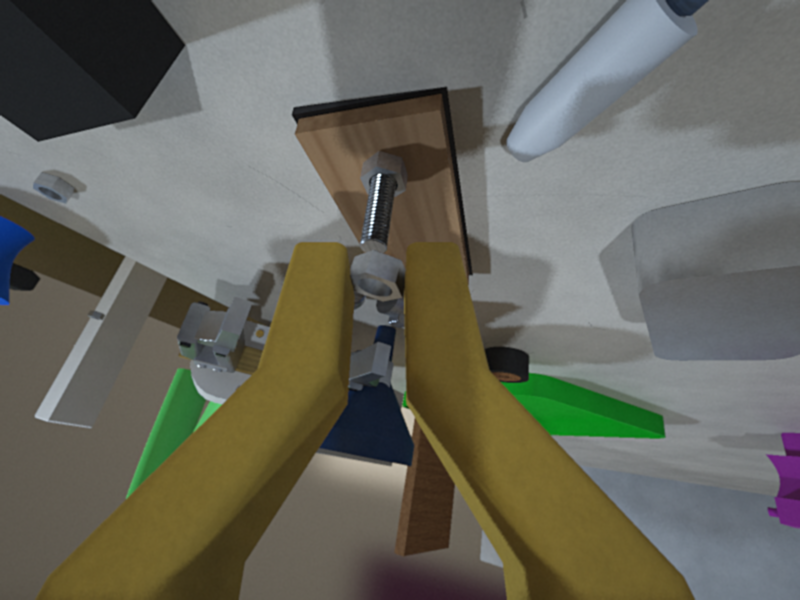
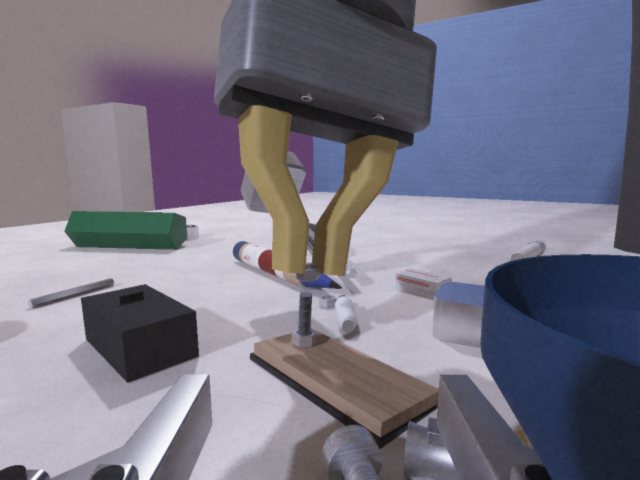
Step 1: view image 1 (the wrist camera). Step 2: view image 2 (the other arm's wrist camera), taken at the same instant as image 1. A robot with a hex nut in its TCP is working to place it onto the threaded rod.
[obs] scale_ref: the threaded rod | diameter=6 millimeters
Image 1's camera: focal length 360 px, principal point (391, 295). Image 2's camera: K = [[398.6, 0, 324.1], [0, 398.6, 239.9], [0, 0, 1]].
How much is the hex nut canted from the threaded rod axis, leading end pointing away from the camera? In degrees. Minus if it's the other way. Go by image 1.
-1
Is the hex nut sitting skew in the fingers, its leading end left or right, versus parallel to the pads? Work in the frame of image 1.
Right
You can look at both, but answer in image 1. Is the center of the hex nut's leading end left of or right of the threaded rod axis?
Right
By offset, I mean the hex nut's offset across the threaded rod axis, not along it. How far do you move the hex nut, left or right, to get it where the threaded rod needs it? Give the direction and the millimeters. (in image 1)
2 mm left
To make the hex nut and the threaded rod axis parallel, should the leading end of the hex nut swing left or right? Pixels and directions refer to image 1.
Left
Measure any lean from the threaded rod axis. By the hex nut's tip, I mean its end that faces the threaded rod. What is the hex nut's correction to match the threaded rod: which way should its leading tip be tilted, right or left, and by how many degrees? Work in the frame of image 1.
Left, 9 degrees
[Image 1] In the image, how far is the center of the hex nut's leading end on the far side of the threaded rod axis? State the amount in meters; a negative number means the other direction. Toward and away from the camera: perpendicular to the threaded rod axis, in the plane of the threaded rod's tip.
-0.004
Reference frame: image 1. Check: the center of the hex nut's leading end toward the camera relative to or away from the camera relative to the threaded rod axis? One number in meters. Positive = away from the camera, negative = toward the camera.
-0.004
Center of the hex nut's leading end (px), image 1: (382, 265)
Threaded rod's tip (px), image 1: (373, 248)
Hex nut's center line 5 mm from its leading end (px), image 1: (375, 287)
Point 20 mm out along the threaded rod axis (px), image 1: (359, 336)
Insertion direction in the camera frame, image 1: [0.11, -0.89, 0.43]
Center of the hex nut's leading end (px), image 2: (308, 278)
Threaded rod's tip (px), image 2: (305, 294)
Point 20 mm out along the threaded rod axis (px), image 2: (308, 249)
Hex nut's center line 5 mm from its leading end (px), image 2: (307, 267)
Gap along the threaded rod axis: 0.006 m
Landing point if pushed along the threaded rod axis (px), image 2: (308, 291)
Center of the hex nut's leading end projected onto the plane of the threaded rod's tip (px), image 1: (385, 239)
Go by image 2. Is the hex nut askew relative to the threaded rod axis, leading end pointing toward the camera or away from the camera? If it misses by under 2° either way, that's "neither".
Away
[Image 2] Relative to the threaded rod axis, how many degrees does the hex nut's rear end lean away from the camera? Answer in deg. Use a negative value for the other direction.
-4
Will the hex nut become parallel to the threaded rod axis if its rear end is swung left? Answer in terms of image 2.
No
